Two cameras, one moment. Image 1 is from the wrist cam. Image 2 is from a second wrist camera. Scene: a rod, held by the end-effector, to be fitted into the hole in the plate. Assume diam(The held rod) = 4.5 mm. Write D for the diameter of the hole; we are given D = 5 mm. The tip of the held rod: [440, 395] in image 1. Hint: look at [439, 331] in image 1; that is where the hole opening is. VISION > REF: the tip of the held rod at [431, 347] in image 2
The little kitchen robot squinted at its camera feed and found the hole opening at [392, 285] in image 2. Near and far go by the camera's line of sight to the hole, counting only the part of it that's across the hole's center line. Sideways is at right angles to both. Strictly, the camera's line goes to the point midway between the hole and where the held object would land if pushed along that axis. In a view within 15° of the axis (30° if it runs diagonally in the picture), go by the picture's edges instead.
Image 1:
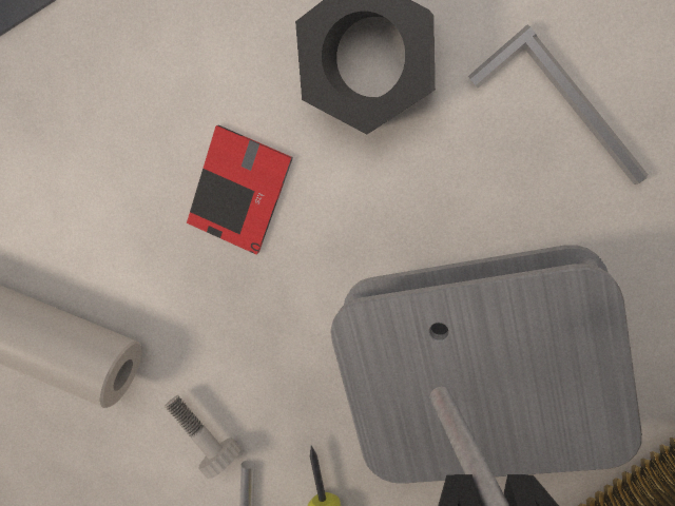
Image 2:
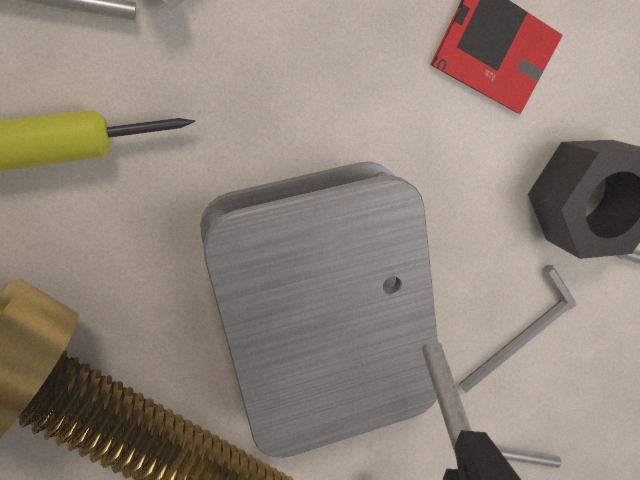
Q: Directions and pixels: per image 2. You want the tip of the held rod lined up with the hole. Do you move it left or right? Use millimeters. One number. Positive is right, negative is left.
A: 2.4

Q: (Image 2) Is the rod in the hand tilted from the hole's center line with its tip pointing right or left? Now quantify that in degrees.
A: 18° right

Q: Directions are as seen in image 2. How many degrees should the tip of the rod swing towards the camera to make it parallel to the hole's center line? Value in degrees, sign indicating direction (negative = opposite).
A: -12
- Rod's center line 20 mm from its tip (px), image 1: [472, 459]
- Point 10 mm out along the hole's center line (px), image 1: [436, 348]
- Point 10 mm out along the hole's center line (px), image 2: [406, 302]
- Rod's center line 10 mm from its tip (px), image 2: [444, 385]
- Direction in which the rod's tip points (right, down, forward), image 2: [-0.12, -0.64, 0.76]
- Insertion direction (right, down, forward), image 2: [-0.25, -0.33, 0.91]
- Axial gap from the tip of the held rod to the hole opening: 29.1 mm
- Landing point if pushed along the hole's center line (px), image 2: [386, 292]
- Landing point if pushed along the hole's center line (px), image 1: [446, 337]

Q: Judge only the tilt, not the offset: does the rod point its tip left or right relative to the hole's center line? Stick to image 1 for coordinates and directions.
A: Left
